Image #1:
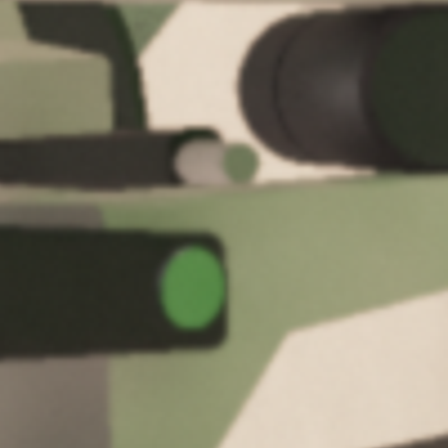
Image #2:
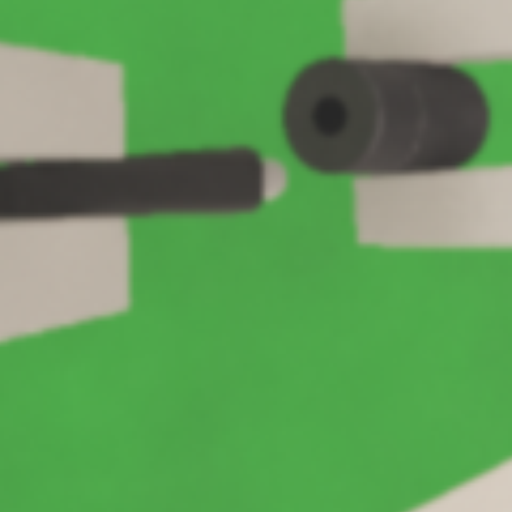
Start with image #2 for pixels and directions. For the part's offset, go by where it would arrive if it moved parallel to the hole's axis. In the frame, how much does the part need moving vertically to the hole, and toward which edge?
6.1 mm, toward the top edge

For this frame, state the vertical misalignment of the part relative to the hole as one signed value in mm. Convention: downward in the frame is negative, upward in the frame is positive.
-6.1 mm

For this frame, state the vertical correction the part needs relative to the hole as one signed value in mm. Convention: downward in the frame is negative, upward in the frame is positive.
+6.1 mm

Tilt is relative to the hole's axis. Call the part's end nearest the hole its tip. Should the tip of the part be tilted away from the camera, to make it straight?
No

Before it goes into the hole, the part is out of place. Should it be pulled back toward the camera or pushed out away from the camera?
Pushed out
